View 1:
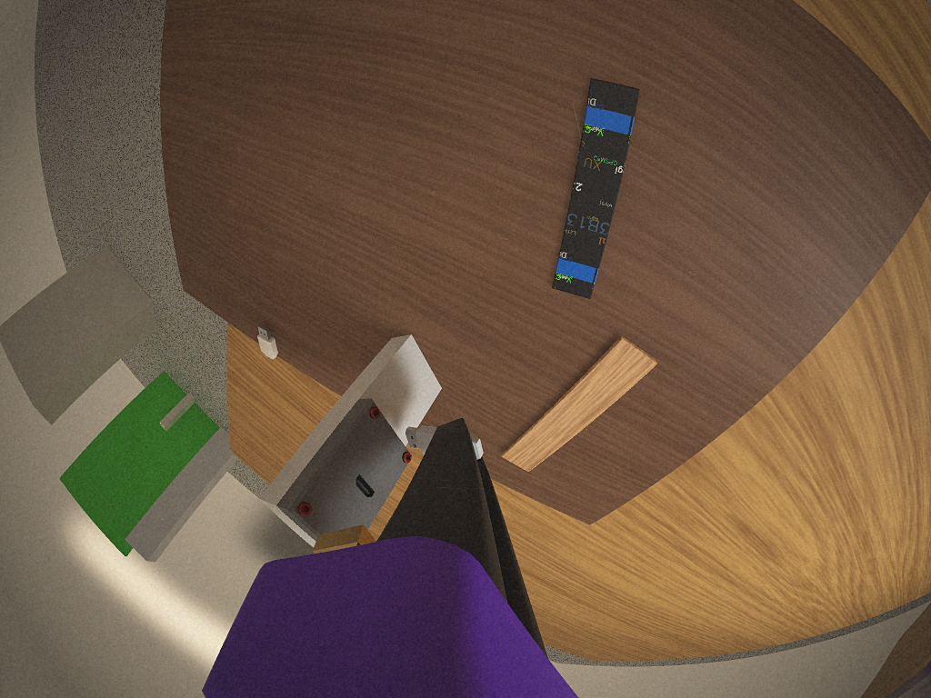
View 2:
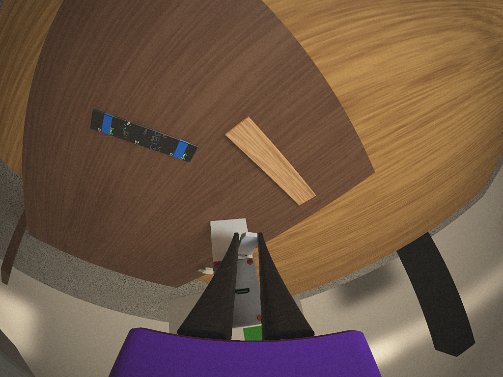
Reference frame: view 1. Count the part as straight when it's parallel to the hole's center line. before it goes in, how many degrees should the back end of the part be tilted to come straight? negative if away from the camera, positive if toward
+7°
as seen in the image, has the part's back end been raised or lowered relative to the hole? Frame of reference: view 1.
it's been lowered.
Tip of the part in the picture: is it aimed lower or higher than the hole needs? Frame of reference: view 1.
higher
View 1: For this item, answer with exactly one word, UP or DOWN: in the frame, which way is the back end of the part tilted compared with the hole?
DOWN
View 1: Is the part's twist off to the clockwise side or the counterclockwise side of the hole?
clockwise
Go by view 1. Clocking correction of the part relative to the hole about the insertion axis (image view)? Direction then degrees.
CCW 9 deg
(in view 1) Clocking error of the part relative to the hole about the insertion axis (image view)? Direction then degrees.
CW 9 deg
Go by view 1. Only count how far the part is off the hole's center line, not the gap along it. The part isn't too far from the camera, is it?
Yes, it is.
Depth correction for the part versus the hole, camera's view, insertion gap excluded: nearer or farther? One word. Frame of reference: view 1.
nearer
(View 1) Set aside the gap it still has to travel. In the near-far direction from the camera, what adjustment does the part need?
Move it nearer the camera.
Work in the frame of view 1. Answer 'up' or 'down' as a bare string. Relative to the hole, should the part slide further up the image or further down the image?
down
